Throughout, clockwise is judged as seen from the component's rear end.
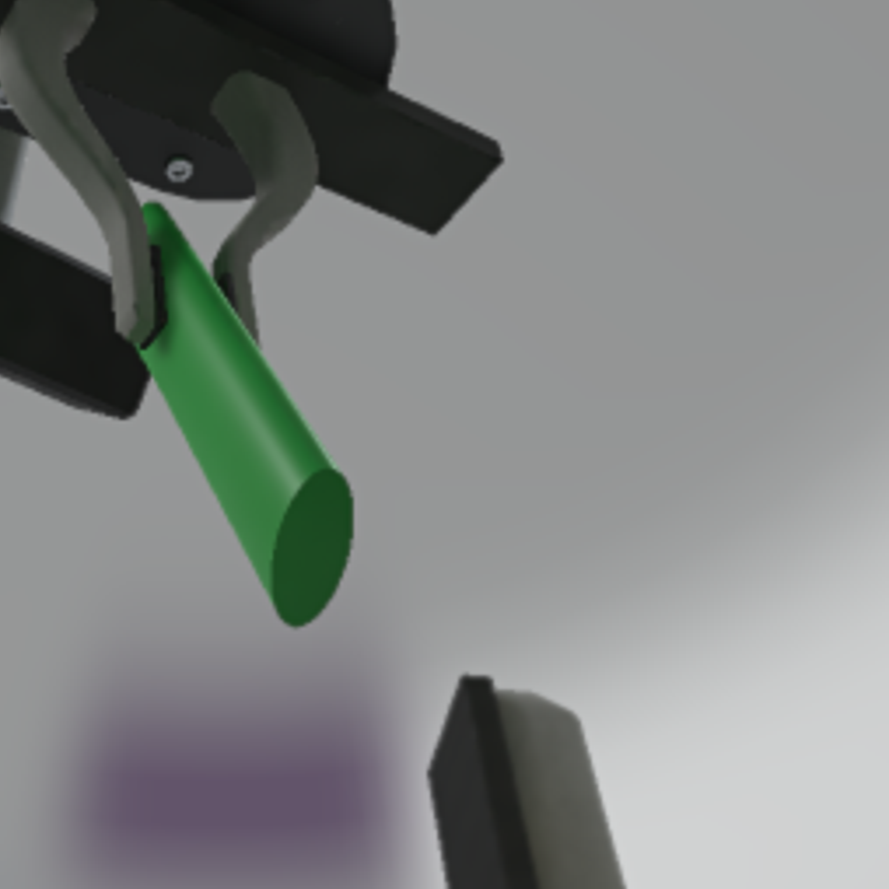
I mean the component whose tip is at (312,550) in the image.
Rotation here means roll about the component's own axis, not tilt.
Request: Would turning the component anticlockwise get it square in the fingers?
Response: yes
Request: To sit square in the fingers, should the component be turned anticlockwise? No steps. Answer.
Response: yes
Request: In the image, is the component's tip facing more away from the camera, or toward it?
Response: toward
